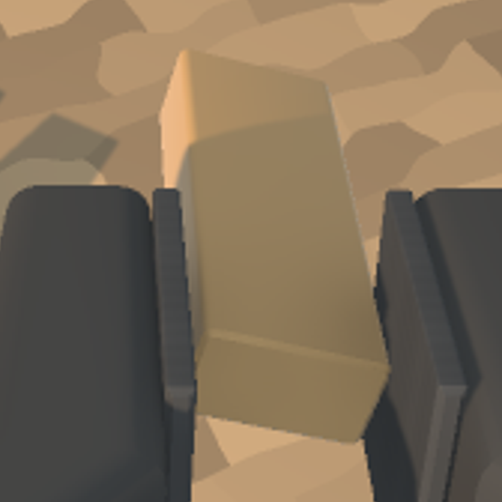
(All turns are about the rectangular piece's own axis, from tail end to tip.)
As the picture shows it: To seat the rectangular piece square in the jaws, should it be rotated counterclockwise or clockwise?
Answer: Counterclockwise
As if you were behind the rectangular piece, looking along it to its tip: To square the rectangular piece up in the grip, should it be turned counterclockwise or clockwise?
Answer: Counterclockwise
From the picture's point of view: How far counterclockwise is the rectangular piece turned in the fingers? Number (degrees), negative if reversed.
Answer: -14
